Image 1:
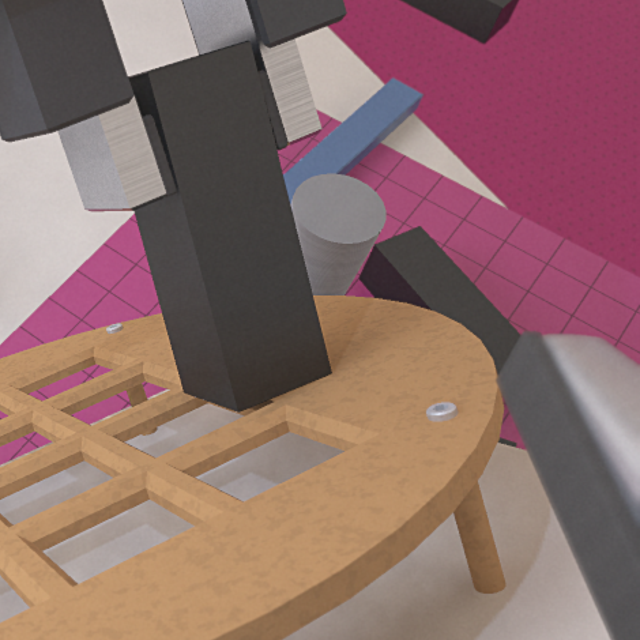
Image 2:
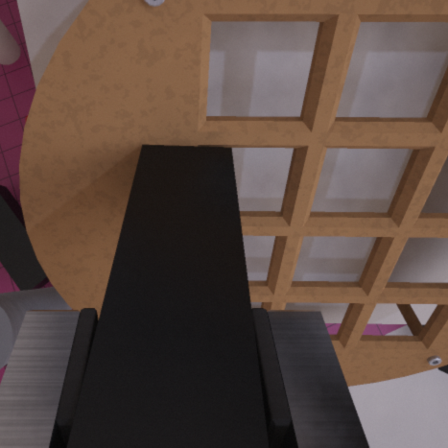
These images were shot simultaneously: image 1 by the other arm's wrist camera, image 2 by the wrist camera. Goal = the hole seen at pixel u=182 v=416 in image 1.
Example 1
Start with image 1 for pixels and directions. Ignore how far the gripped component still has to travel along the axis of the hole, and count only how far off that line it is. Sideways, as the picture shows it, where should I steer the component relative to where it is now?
Further left
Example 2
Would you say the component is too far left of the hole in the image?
No
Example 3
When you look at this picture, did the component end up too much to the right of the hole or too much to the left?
right
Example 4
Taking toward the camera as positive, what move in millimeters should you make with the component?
4.3 mm
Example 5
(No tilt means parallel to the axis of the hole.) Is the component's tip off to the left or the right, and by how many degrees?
The left, 2°
